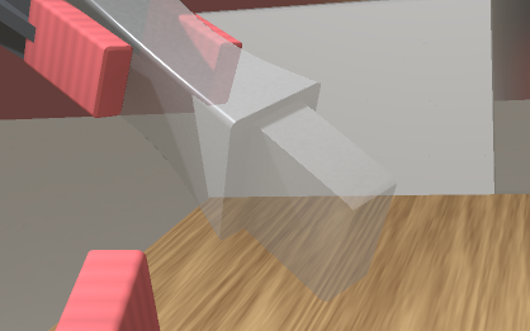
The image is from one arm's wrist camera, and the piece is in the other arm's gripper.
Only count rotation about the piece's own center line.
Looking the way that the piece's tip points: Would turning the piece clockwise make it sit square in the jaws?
no
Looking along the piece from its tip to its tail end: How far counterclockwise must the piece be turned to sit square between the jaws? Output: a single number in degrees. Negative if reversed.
-18
